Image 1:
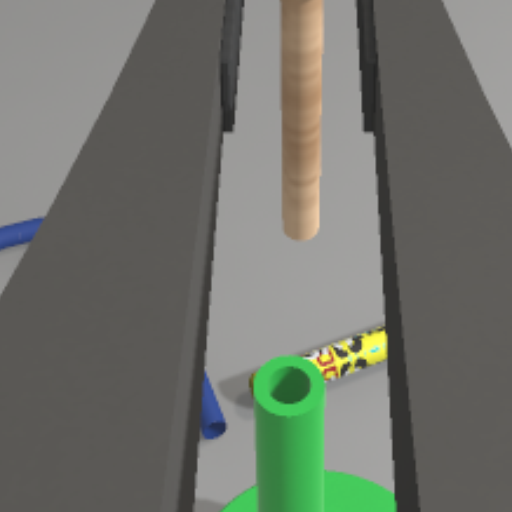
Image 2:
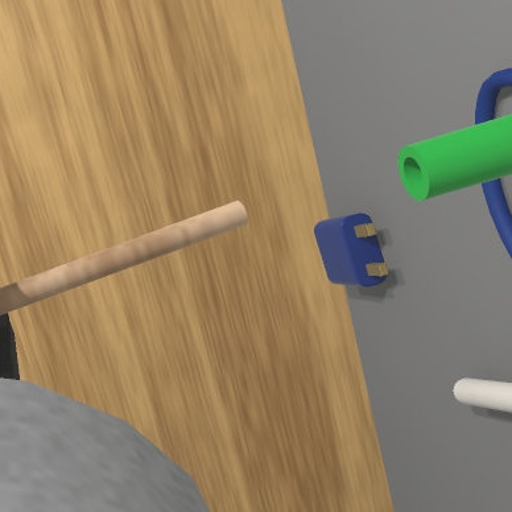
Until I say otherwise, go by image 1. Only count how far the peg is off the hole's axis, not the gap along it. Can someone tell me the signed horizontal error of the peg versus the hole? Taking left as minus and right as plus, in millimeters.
+2.0 mm
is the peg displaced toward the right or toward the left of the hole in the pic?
toward the right
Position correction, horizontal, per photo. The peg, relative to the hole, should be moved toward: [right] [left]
Left
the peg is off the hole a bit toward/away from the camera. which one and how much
away, 1.3 mm
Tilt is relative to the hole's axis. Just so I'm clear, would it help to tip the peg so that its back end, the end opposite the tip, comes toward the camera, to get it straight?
No
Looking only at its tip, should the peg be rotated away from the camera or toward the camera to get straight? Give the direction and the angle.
Toward the camera, 8°
